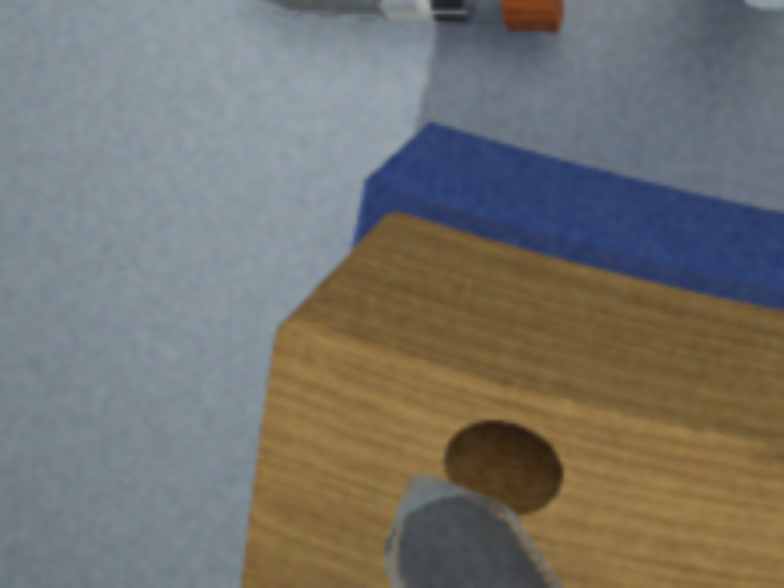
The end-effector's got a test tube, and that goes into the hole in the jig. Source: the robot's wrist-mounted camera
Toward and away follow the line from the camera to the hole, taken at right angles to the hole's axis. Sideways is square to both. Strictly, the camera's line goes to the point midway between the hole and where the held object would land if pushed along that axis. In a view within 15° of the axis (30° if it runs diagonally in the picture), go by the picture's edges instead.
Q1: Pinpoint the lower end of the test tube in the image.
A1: (422, 486)
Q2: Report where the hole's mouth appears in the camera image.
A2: (502, 469)
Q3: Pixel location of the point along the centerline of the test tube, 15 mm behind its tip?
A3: (454, 548)
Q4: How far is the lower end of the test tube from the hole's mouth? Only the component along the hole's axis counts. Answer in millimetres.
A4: 38.3 mm
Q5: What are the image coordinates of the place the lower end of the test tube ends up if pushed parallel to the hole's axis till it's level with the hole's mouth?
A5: (478, 366)
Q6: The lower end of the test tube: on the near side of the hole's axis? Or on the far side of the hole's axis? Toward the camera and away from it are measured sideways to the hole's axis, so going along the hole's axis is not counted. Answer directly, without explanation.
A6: Near side
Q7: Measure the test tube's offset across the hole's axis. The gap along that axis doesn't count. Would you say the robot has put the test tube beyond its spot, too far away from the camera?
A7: No
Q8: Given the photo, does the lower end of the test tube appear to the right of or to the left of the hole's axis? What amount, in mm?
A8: 10.0 mm left
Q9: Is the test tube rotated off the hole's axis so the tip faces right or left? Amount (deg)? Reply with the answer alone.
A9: 26 deg left
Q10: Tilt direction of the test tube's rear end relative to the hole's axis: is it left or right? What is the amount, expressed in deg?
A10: 26 deg right
